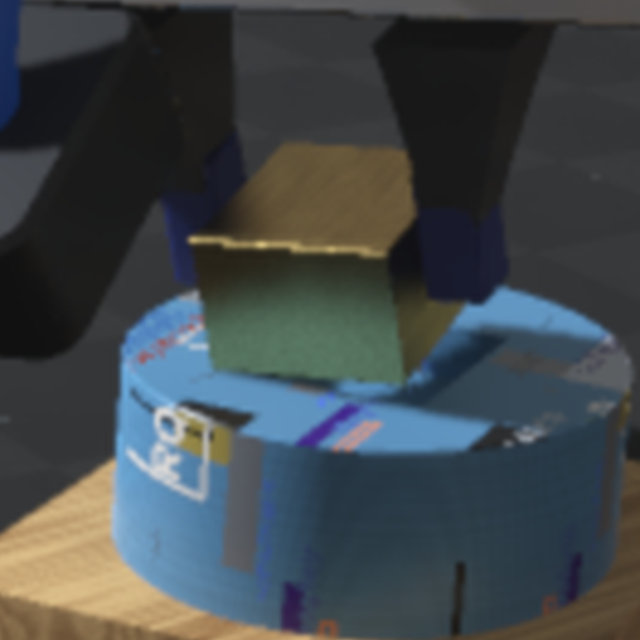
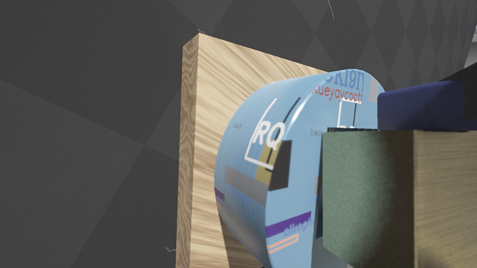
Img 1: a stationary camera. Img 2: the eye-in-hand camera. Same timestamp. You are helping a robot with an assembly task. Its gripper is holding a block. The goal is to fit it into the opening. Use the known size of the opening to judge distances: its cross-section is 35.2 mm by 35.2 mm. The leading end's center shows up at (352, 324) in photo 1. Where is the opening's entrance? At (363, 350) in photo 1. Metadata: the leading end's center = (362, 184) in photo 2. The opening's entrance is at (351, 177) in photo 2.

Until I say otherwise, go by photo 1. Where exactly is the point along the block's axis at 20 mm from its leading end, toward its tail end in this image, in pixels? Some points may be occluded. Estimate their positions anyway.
(335, 209)
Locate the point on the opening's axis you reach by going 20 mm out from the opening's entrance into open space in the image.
(373, 228)
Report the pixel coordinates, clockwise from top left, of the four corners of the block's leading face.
(304, 266), (488, 279), (405, 387), (211, 370)
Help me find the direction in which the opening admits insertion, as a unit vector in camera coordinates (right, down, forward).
[-0.09, 0.99, 0.12]
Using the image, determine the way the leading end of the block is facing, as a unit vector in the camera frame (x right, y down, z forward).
[0.09, 0.95, 0.29]
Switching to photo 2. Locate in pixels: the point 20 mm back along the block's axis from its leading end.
(448, 205)
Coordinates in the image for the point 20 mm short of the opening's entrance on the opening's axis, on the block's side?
(427, 199)
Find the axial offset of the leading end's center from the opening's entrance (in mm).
5.7 mm
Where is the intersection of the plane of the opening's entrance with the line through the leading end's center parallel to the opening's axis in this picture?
(344, 178)
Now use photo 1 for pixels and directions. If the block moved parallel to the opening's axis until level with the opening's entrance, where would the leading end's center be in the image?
(350, 359)
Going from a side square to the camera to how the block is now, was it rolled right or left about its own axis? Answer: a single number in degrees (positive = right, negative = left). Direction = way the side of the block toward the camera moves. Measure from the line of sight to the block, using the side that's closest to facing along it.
-29
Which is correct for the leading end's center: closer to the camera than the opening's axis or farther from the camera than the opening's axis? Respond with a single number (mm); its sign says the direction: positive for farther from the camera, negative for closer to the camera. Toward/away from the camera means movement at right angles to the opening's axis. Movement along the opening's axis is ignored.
-4.0
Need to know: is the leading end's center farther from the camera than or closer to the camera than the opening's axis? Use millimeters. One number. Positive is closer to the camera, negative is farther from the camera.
4.0
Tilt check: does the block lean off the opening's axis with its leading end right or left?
Right
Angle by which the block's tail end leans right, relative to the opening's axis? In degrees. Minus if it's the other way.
-12
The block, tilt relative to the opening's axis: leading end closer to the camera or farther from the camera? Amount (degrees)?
Farther, 9 degrees
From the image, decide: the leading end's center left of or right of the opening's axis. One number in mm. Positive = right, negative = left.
-2.0
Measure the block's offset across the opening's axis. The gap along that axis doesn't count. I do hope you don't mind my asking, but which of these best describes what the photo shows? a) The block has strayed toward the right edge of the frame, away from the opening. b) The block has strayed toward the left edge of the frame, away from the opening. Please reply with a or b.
b
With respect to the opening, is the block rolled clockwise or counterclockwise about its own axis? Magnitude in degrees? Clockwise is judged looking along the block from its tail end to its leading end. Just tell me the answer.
0 degrees
